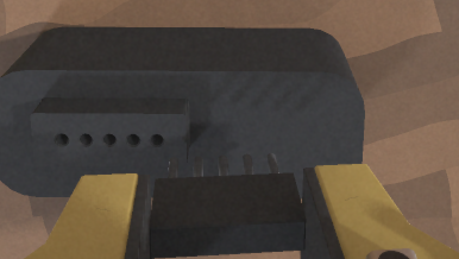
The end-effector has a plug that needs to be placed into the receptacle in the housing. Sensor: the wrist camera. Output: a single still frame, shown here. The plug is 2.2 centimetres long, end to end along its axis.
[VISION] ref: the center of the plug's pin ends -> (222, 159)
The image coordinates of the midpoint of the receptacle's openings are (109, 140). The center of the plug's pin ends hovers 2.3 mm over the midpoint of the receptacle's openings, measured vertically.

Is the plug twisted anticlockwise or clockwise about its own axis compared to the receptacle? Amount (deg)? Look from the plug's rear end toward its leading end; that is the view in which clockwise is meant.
Clockwise, 1°

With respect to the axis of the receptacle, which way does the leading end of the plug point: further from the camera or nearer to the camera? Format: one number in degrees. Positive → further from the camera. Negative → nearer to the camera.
2

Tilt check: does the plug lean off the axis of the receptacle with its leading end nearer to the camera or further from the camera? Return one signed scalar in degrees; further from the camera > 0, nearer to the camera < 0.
2

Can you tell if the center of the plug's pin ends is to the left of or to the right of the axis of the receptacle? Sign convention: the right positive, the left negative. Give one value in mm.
24.3

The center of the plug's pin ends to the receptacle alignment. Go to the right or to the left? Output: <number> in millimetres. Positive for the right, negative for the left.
-24.3

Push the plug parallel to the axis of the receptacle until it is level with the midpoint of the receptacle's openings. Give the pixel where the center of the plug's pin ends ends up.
(223, 152)
